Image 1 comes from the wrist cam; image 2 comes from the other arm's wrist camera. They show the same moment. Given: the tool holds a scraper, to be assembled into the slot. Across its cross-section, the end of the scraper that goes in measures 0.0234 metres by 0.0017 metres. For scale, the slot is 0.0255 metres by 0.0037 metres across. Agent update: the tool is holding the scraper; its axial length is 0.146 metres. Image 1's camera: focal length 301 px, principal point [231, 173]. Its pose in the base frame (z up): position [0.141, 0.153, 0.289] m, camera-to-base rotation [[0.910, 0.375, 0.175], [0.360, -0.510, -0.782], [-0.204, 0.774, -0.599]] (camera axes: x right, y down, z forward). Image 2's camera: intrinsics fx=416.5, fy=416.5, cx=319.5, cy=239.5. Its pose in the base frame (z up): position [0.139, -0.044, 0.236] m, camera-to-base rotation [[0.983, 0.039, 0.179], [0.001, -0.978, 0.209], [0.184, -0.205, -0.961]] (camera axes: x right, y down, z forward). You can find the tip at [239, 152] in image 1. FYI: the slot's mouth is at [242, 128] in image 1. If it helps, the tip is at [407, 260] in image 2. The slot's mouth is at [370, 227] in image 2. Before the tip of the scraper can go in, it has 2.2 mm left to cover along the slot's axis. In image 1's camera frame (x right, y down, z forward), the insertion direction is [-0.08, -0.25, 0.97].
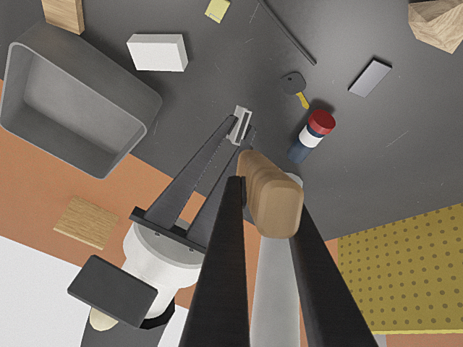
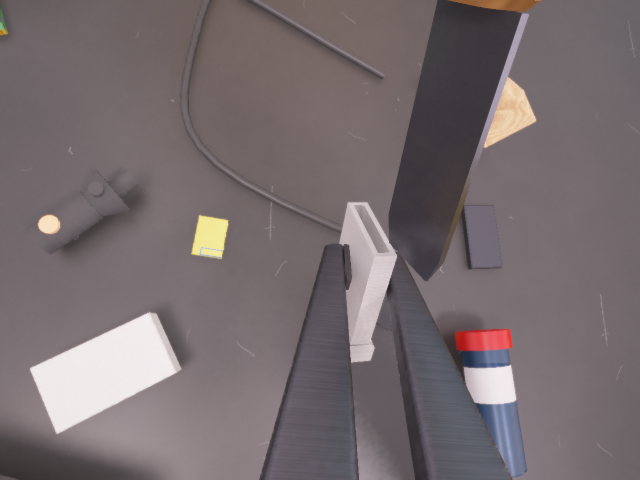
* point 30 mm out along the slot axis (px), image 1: [247, 132]
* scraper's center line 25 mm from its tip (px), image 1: [242, 157]
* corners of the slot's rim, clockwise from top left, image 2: [353, 205], [364, 205], [390, 252], [378, 252]
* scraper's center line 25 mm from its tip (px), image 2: [430, 178]
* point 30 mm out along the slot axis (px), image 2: [393, 135]
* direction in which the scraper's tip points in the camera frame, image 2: [-0.10, 0.82, 0.56]
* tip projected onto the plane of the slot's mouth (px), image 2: [405, 266]
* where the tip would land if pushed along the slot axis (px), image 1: [239, 152]
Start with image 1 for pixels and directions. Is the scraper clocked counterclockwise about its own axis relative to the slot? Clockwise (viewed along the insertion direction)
yes
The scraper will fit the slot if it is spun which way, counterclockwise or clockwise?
clockwise
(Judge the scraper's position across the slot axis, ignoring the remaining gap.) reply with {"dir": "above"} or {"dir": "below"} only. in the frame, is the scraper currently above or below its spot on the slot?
{"dir": "below"}
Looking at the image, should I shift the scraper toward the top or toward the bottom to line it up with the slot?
Shift it toward the top of the image.
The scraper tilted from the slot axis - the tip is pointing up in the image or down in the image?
down
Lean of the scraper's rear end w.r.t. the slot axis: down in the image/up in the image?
up
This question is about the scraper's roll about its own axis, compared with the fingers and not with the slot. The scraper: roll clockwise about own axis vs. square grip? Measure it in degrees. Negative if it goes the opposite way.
0
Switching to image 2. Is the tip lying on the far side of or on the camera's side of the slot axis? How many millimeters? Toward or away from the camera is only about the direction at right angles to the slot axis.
camera's side, 15 mm
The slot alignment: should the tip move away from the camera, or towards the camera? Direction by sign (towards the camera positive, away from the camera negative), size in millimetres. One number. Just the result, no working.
-15
